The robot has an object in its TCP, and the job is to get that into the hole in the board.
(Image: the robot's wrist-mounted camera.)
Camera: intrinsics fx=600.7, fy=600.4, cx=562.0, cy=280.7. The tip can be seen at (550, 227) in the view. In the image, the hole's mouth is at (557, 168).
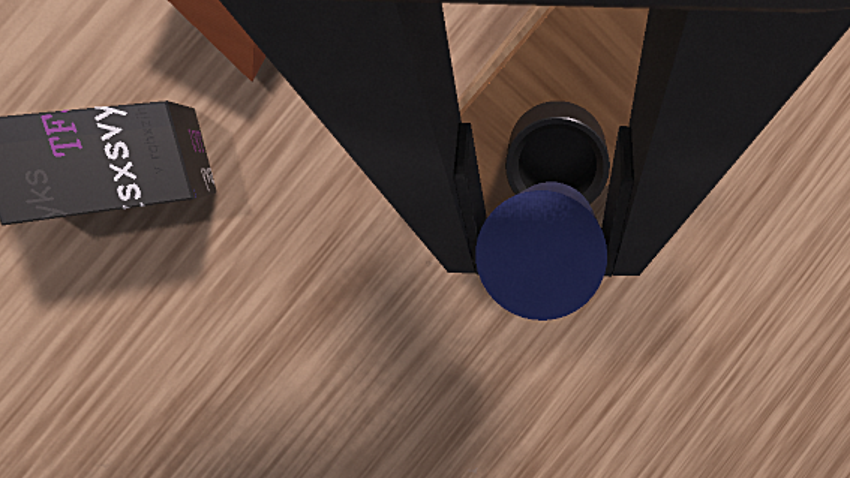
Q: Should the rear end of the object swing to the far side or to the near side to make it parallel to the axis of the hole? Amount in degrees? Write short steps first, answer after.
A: If it were straight, the object would be seen about 27° from end-on
It's seen about 6° from end-on
Its rear end leans 27 - 6 = 21° to the near side, so its tip points to the far side
Final answer: far side, 21 deg
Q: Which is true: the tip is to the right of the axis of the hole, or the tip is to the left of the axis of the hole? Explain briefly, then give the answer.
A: Tip at (550, 227), hole at (557, 168)
Gap along the axis ≈ 31.1 mm
Pushed straight in, it lands at (551, 180)
Its miss has a component of 6.3 px left
Scale that way ≈ 3.26 px/mm
Offset = 6.3 / 3.26 = 1.9 mm
Final answer: left
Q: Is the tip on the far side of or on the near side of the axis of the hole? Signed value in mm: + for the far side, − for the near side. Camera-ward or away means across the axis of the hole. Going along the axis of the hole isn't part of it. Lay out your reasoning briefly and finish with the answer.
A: Tip at (550, 227), hole at (557, 168)
Gap along the axis ≈ 31.1 mm
Pushed straight in, it lands at (551, 180)
Its miss has a component of 12.0 px to the far side
Scale that way ≈ 3.06 px/mm
Offset = 12.0 / 3.06 = 3.9 mm
Final answer: 3.9
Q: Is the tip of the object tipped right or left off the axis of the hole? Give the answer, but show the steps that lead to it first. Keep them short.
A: Tip at (550, 227)
50 mm back along its center line: (541, 255)
If it were straight, that would be at (549, 345)
The difference has a component of 7.2 px left
At about 5.31 px/mm, that's 7.2 / 5.31 = 1.4 mm
Its rear end leans asin(1.4 / 50) = 2° that way, so its tip points right
Final answer: right
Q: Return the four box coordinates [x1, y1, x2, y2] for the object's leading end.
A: [506, 182, 595, 271]
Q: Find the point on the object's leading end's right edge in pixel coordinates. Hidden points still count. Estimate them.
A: (595, 227)
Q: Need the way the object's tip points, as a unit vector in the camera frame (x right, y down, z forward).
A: [0.01, -0.19, 0.98]
